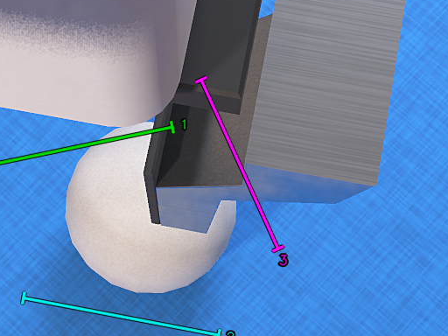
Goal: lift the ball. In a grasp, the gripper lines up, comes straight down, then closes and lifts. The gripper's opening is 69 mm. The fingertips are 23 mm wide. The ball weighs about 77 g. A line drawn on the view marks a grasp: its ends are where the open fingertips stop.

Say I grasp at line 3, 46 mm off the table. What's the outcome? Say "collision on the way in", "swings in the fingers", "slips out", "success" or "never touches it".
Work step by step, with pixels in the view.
Open fingertips: [201, 79] and [278, 248]
Way in: clear.
The fingers overlap it by 6 mm from their tips.
They meet a corner or a slope.
That's too steep for friction to hold.
Answer: slips out
